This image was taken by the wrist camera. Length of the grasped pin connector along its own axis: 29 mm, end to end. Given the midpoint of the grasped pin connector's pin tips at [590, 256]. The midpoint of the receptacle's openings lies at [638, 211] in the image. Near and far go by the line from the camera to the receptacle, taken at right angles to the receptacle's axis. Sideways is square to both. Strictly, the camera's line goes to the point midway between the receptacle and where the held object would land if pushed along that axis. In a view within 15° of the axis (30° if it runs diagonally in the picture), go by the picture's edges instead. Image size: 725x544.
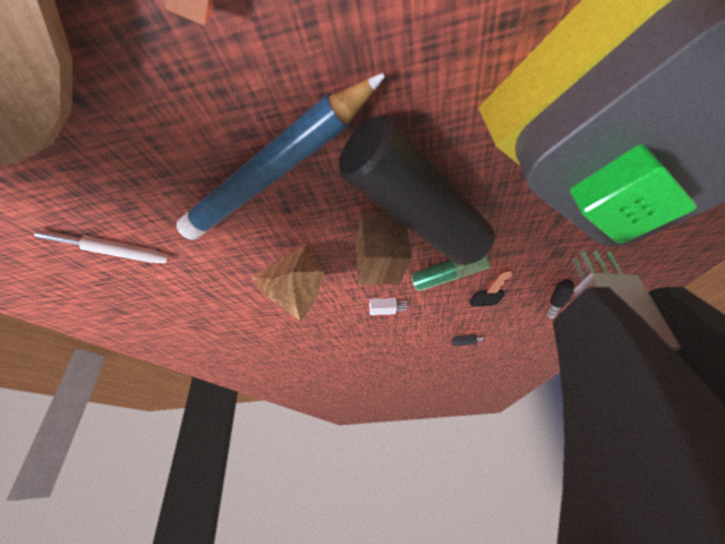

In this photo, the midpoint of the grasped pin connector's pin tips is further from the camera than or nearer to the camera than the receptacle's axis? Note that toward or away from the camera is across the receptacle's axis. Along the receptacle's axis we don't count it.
Further
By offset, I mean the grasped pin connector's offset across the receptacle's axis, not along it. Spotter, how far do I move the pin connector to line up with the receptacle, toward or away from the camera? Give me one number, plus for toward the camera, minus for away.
+2.4 mm
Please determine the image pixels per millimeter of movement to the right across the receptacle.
5.1
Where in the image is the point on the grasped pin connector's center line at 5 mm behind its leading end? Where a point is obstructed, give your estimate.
[598, 270]
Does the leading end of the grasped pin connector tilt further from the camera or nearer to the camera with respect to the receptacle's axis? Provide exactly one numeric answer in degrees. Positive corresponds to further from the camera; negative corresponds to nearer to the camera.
0
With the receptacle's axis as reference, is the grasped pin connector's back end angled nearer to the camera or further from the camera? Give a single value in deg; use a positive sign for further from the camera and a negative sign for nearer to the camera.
0
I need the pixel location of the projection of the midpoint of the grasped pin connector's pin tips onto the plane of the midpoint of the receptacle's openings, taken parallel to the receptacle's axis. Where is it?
[582, 239]
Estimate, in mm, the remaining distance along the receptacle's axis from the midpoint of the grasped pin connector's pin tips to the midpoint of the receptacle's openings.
6.3 mm
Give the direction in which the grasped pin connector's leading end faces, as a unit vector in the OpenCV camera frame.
[0.07, -0.80, 0.60]
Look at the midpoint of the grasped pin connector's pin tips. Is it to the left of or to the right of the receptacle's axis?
Left
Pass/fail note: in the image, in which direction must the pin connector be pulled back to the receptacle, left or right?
Right
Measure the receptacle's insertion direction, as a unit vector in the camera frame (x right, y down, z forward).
[0.07, -0.80, 0.60]
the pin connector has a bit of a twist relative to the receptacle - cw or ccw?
ccw
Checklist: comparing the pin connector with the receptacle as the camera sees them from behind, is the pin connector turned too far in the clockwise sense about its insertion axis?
No
